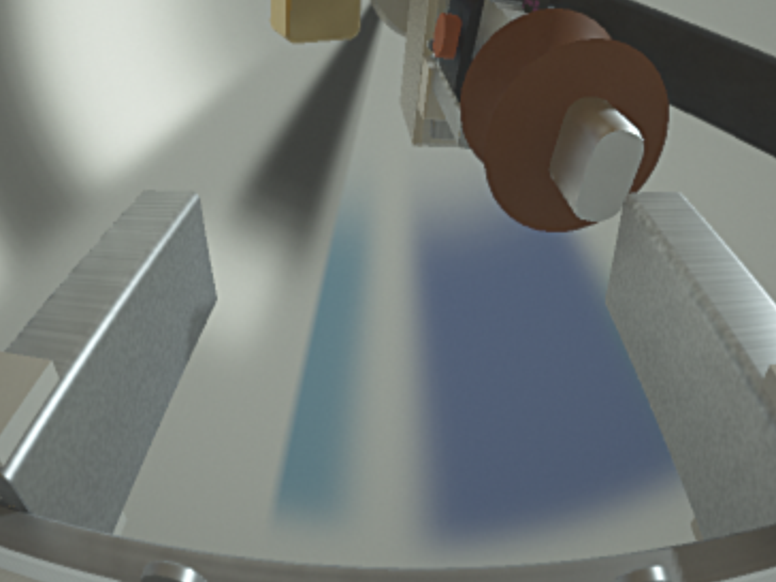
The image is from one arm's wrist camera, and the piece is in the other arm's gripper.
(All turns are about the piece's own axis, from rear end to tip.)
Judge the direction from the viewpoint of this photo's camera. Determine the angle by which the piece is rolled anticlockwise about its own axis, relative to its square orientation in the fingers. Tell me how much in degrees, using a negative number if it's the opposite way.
-4
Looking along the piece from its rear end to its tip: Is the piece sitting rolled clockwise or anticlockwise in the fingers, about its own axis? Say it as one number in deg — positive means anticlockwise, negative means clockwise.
+4
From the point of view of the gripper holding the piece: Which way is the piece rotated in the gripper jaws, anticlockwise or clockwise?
anticlockwise
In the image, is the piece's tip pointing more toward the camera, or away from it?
toward
